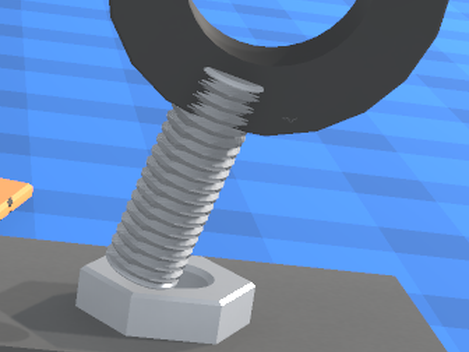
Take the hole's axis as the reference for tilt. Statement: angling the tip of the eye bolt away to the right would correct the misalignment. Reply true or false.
true

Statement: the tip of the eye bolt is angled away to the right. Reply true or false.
false

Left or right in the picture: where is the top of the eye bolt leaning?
Right

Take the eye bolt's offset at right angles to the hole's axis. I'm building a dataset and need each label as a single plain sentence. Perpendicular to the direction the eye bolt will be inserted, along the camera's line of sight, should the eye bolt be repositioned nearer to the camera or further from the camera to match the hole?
It should be repositioned further from the camera.

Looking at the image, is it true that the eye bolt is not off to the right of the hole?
Yes

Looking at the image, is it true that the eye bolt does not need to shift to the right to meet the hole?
No

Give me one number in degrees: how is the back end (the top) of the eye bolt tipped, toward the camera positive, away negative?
+9.3°

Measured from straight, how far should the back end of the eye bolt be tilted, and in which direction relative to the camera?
9.3°, away from the camera

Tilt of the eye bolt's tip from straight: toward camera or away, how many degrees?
Away, 9.3°
